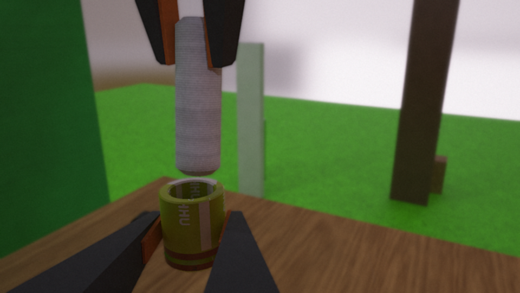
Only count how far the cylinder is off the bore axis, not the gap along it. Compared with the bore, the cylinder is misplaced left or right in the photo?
Right
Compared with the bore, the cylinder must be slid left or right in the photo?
Left
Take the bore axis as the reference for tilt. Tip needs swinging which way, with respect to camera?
Away from the camera.
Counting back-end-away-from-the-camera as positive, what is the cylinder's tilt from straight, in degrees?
5 degrees
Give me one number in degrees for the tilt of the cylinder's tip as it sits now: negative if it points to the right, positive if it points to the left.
+4°
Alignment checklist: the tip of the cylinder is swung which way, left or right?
left
